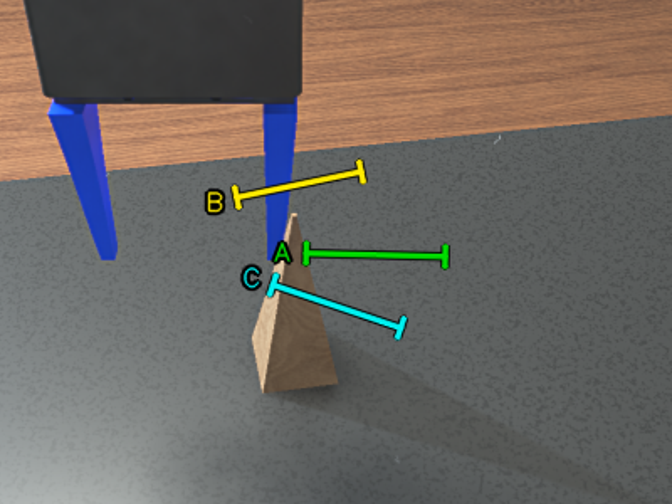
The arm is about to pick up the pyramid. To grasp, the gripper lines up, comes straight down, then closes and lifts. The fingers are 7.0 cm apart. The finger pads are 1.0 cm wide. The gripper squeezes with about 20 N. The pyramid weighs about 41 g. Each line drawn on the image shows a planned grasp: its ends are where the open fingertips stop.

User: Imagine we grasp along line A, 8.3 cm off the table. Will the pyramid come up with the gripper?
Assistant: No
